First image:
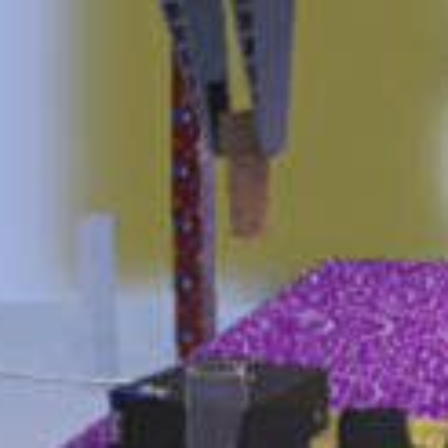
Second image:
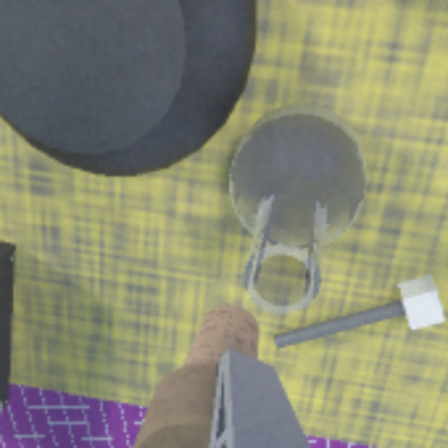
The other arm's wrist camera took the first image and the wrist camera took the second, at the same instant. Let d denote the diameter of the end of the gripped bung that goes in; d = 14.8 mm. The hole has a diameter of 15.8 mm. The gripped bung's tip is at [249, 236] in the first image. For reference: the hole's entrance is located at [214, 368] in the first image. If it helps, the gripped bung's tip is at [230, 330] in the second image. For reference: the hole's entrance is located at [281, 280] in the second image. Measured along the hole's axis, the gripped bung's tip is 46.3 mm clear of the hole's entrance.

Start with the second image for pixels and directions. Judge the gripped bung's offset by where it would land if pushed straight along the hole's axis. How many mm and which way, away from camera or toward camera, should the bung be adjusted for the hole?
10 mm away from the camera.
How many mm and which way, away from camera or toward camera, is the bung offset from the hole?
10 mm toward the camera.
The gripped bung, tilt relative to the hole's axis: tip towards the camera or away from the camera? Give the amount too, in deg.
0°
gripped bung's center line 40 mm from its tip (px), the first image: [248, 121]
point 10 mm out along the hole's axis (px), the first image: [214, 340]
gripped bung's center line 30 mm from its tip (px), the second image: [207, 417]
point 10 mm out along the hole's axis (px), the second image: [279, 297]
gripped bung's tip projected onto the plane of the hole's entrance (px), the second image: [253, 242]
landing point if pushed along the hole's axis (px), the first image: [251, 365]
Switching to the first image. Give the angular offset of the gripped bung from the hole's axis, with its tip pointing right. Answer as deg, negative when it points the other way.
0
